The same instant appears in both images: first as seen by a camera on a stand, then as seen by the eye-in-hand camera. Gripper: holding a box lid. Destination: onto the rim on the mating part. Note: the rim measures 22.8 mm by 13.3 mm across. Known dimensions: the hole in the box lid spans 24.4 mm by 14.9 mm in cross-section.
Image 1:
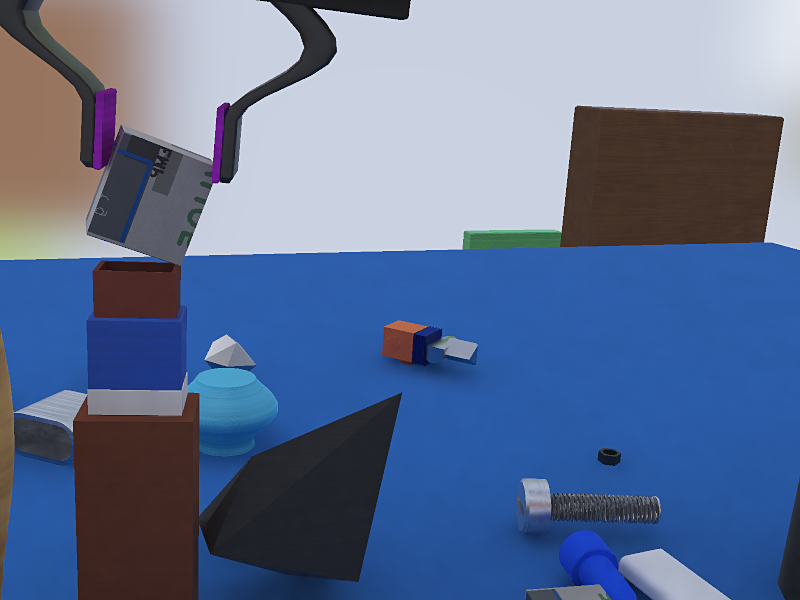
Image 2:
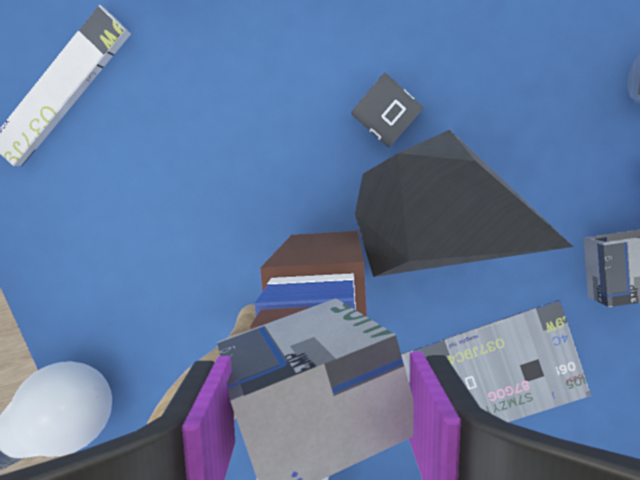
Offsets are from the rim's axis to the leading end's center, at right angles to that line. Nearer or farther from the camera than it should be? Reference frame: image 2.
nearer

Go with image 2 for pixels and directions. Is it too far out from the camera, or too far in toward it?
Too far in toward the camera, 0.9 mm.

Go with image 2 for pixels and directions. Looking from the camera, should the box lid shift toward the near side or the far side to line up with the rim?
Far side

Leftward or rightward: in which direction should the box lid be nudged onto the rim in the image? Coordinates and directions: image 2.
Rightward

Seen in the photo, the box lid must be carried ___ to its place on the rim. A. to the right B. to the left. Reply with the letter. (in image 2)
A

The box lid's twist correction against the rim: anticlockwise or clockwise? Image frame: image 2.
The twist correction is clockwise.

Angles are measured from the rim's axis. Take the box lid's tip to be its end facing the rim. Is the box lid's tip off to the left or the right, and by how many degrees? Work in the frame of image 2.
The left, 18°

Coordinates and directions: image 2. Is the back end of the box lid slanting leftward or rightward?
It slants rightward.

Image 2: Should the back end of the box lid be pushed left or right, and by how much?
Left, 18°

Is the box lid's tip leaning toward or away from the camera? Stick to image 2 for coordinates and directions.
It's leaning away from the camera.

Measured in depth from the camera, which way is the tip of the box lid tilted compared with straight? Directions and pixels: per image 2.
Away from the camera

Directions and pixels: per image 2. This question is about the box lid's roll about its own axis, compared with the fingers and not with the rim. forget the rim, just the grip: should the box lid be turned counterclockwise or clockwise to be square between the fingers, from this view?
clockwise
